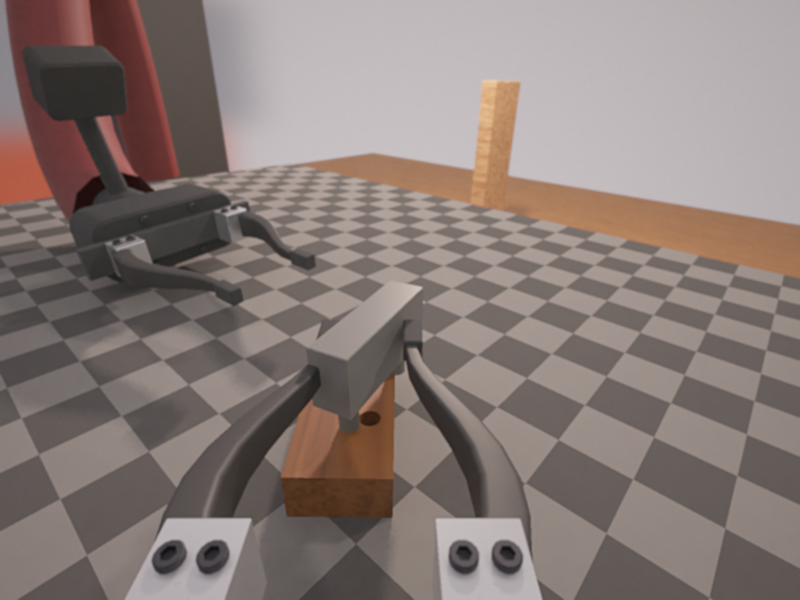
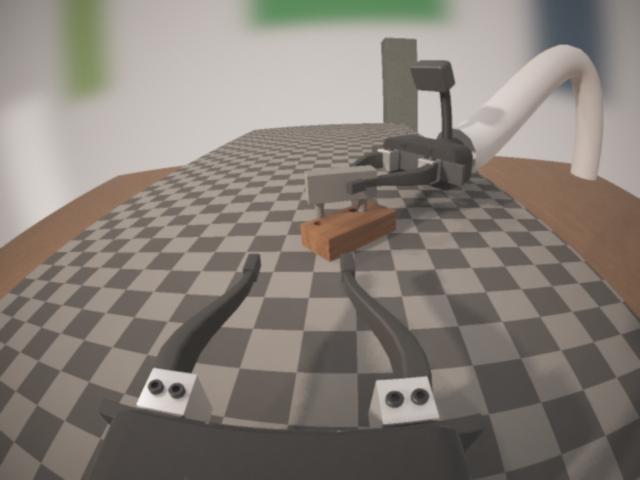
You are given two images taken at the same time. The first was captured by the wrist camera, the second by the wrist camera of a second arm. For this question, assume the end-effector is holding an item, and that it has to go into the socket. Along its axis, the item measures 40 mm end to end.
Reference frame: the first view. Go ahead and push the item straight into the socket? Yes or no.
No. Twist the item 26.9° counterclockwise, as seen from its rear end. Move the item 0.9 mm left and 7.0 mm to the far side. Then guide it straight in.

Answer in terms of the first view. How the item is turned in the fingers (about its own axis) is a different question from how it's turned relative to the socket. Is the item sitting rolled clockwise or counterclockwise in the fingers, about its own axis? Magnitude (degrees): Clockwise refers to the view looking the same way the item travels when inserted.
Clockwise, 26.9°
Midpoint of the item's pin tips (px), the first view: [374, 396]
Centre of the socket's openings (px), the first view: [372, 386]
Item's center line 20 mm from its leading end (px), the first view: [373, 357]
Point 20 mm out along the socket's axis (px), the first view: [372, 348]
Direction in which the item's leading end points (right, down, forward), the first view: [0.00, 0.89, 0.46]
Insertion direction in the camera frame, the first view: [-0.02, 0.89, 0.46]
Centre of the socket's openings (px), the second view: [336, 216]
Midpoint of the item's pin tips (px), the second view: [341, 213]
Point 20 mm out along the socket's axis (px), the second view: [335, 195]
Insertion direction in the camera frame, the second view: [0.06, 0.88, 0.47]
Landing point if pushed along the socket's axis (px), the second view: [341, 213]
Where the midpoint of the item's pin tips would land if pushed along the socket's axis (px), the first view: [374, 397]

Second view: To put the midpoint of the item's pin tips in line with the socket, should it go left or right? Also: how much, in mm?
Left, 4.4 mm

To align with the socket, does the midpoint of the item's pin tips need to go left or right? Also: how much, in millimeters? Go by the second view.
Left, 4.4 mm

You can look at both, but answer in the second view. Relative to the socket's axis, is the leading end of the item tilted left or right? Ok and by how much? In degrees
Left, 0.8°
